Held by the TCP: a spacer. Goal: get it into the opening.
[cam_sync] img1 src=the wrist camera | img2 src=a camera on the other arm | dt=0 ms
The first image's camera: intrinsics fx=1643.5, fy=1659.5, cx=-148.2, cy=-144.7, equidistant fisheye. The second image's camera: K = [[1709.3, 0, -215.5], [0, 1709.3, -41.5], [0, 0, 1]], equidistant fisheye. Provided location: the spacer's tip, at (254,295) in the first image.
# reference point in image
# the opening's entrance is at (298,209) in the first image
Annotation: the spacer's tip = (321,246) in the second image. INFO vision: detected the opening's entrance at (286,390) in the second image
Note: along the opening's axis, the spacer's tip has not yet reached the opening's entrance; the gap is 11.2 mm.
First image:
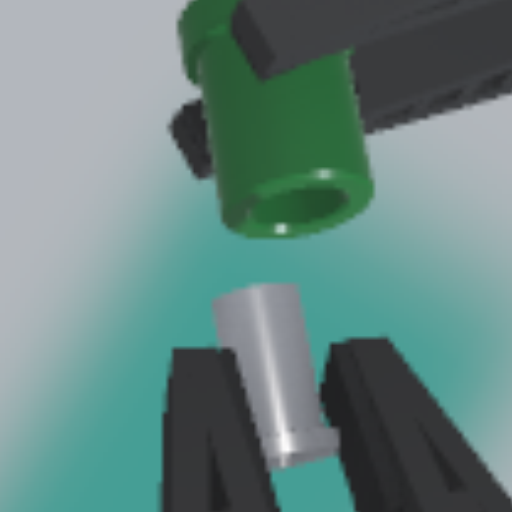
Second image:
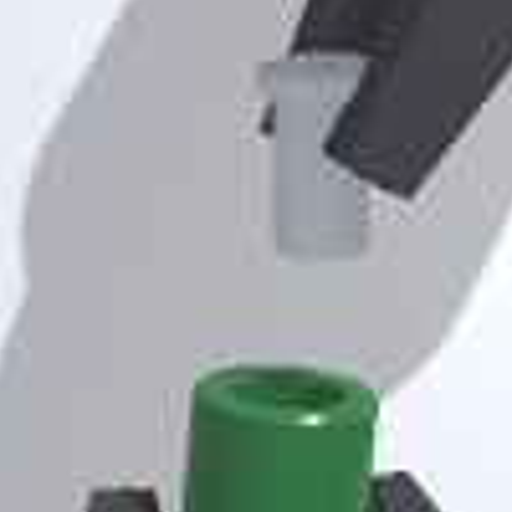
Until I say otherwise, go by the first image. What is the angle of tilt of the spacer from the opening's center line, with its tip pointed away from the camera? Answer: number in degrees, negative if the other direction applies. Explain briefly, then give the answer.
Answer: If it were straight, the spacer would be seen about 71° from end-on
It's seen about 78° from end-on
Its back end leans 78 - 71 = 7° farther from the camera, so its tip points closer to the camera
Final answer: -7
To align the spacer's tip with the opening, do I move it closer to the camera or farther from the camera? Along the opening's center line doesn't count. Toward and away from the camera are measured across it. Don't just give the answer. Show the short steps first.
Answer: The first image: tip at (254,295), opening at (298,209)
The second image: tip at (321,246), opening at (286,390)
Let g be the gap along the axis, d the offset away from the first image's camera, and s the offset to the right in the first image
s ≈ -5.9 mm
In the first image it looks 7.6 mm out along the axis: 0.93 g + 0.38 d + 0.01 s = 7.6
In the second image it looks 2.1 mm across the axis (right is positive): -0.78 d + 0.63 s = 2.1
Solving: g = 11.3 mm, d = -7.5 mm
Final answer: farther
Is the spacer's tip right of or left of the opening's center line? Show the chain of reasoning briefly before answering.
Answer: Tip at (254,295), opening at (298,209)
Gap along the axis ≈ 11.2 mm
Pushed straight in, it lands at (238,192)
Its miss has a component of 56.4 px left
Scale that way ≈ 9.56 px/mm
Offset = 56.4 / 9.56 = 5.9 mm
Final answer: left
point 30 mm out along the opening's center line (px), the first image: (343,483)
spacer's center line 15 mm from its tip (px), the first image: (281,442)
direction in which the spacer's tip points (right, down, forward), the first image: [-0.11, -0.86, 0.49]
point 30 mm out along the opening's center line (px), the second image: (312,51)
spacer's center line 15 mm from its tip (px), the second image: (320,87)
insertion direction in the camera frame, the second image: [-0.03, 1.00, 0.05]
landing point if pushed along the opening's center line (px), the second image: (310,363)
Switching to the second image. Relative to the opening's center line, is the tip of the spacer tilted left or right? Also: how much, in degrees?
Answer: right, 4°
